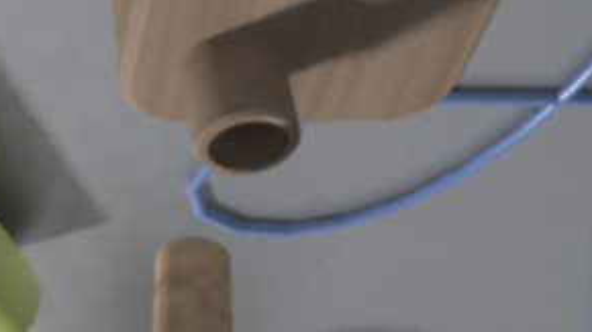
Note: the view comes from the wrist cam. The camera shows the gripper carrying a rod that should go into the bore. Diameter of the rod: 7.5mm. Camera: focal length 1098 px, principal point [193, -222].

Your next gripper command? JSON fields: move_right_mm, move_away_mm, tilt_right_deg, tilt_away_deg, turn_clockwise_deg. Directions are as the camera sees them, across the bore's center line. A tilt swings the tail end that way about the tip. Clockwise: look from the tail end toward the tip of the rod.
{"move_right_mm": 7.4, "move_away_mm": -5.4, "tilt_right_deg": 6, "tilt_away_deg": 11, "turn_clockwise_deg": 0}
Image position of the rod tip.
[193, 261]
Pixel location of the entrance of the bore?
[248, 146]
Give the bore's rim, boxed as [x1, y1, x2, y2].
[207, 121, 289, 169]
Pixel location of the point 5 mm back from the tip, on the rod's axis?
[193, 306]
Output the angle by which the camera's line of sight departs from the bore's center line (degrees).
58 deg
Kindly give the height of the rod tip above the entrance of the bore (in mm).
8.4 mm
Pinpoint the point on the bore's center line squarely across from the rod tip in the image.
[262, 221]
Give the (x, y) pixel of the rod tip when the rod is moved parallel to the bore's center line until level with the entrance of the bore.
[183, 186]
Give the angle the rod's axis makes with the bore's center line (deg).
12 deg
